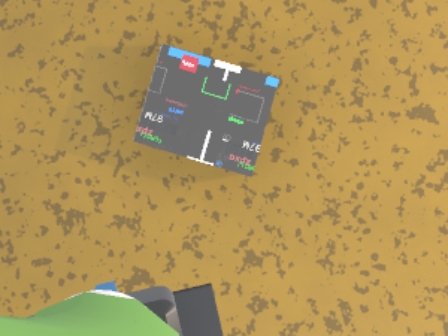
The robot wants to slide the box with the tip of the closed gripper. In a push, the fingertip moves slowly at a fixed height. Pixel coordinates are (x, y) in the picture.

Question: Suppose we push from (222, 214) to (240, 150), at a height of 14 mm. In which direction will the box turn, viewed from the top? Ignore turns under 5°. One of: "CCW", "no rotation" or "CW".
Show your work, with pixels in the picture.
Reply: In the picture, it goes mostly up.
The center of mass is at (205, 109).
The push's line passes right of the center of mass.
Pushing up, right of the center of mass, turns it counterclockwise.
Answer: CCW
